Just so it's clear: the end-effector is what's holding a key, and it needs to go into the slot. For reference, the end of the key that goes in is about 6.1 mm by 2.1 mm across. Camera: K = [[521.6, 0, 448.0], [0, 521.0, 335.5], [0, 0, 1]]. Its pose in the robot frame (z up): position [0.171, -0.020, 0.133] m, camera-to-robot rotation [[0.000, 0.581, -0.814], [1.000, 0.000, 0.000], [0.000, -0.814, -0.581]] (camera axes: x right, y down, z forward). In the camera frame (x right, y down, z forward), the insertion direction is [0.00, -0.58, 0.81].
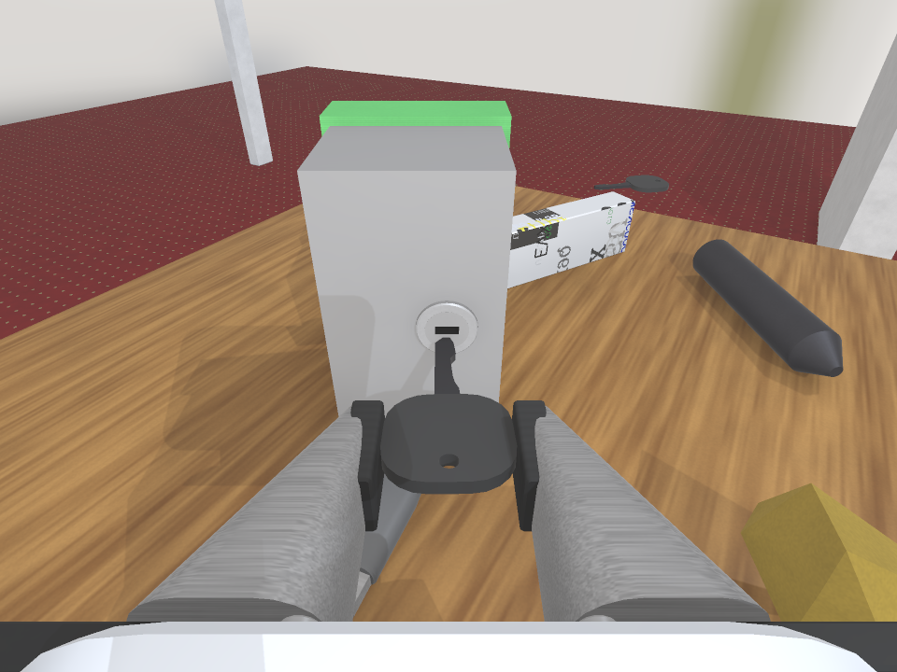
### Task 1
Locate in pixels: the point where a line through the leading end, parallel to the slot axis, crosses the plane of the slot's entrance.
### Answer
(446, 339)
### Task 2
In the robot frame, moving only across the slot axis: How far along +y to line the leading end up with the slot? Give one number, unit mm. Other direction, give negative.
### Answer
0.2
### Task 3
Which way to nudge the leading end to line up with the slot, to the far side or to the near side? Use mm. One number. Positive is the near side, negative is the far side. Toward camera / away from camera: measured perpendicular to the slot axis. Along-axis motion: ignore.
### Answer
3.2
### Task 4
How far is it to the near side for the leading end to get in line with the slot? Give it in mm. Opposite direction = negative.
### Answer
3.2
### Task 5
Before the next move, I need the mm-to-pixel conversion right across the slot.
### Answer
3.7
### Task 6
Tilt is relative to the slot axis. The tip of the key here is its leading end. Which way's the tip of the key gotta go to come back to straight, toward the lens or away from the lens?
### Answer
Toward
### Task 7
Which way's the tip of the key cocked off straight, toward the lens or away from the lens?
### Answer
Away
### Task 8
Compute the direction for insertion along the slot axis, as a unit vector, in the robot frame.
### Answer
[-1.00, 0.00, 0.00]
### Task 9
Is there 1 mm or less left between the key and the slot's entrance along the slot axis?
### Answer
yes
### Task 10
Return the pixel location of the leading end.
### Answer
(446, 340)
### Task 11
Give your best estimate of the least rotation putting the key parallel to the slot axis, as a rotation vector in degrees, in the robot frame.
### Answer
[0, 6, -1]
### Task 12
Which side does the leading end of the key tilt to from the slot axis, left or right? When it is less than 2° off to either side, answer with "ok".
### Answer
ok
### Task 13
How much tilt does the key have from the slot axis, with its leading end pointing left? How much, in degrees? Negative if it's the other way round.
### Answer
1
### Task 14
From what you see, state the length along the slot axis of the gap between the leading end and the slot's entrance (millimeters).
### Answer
0.3
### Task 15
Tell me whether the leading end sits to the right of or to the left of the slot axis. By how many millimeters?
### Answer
0.2 mm left
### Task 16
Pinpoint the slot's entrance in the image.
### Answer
(446, 330)
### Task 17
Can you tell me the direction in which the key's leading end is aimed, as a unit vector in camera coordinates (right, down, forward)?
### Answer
[-0.01, -0.49, 0.87]
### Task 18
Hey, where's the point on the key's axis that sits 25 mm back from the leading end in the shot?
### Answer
(447, 393)
